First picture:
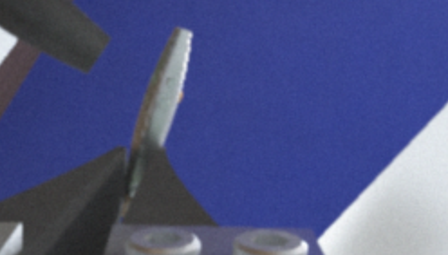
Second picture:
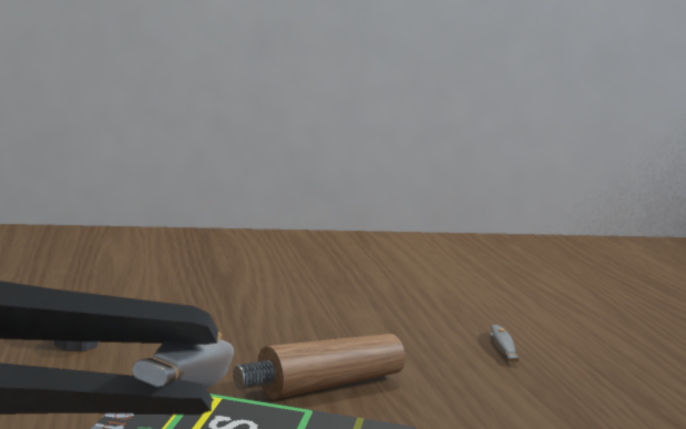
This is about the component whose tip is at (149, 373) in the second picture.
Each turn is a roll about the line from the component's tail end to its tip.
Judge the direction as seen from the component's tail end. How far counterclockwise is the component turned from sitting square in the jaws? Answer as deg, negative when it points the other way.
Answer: 18
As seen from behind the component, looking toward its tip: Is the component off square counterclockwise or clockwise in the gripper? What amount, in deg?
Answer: 18° counterclockwise
